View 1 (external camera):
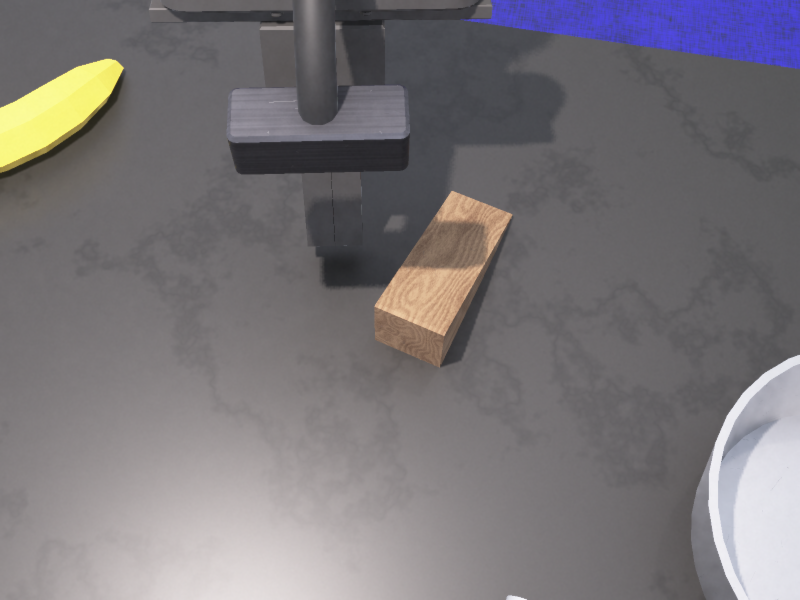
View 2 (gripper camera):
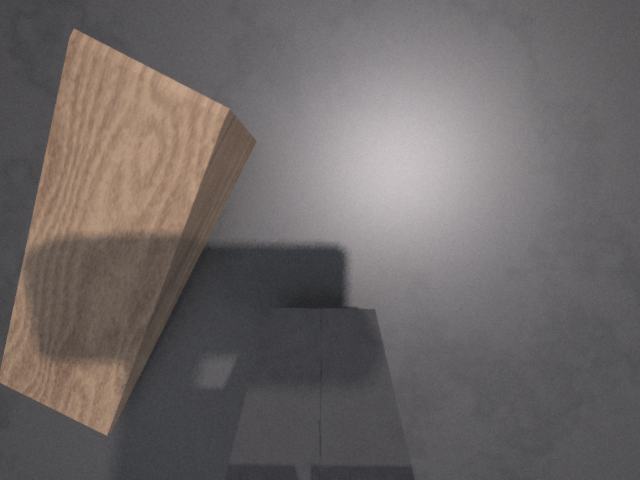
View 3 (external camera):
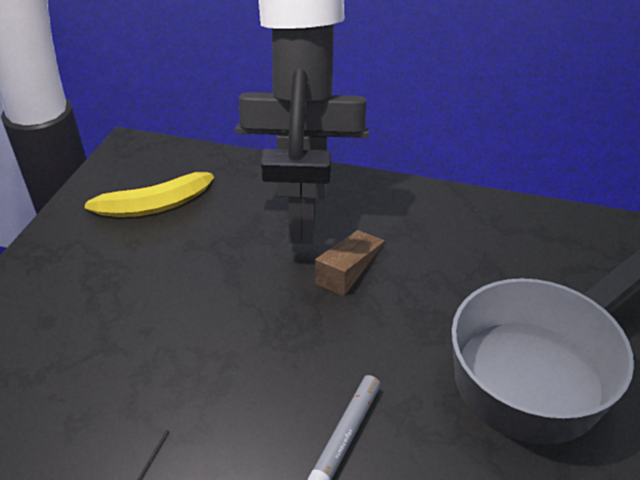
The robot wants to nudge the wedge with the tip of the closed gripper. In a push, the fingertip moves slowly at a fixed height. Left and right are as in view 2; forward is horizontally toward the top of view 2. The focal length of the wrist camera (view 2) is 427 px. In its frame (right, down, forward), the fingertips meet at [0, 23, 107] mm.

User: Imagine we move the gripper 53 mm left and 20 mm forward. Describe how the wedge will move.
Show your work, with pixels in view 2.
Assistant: The push goes from [321, 330] to [108, 250].
In view 2, it goes mostly left.
The center of mass is at [130, 220].
The push's line passes below the center of mass.
Pushing left, below the center of mass, turns it clockwise.
Answer: It slides, and turns clockwise by about 40° (seen from above).
